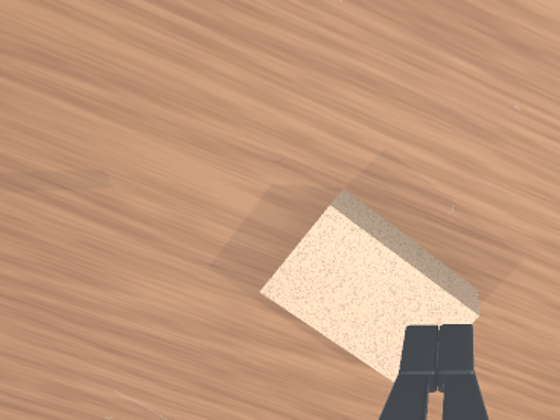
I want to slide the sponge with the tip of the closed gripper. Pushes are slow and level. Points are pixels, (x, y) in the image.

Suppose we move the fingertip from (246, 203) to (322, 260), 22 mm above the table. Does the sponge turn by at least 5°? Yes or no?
No
